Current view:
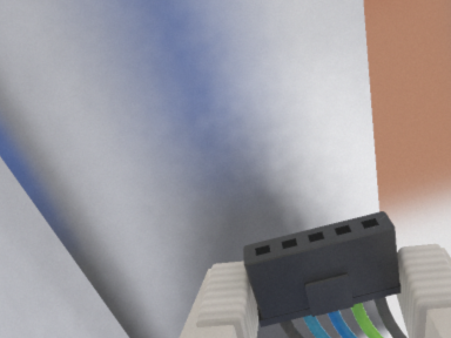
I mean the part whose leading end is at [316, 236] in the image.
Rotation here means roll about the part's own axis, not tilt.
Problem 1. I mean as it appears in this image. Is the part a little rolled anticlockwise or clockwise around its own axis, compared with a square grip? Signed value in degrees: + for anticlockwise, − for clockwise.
8

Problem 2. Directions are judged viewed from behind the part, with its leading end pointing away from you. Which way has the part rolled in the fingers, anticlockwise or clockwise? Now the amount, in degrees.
clockwise, 8°

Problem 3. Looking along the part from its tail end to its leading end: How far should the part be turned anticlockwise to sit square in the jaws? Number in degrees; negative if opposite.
8

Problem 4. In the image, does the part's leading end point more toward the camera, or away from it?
toward

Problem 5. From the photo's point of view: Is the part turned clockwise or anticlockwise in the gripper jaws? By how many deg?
anticlockwise, 8°
